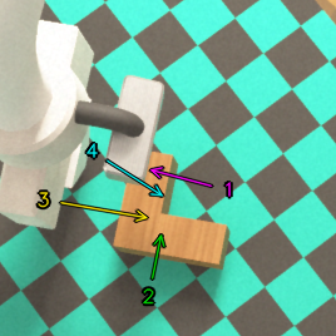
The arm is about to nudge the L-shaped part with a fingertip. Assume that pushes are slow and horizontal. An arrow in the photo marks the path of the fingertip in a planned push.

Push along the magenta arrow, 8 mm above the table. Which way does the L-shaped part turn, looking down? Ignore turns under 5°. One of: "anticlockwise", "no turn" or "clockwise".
anticlockwise

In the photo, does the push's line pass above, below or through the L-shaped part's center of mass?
Above it

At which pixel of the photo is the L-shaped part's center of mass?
[164, 219]
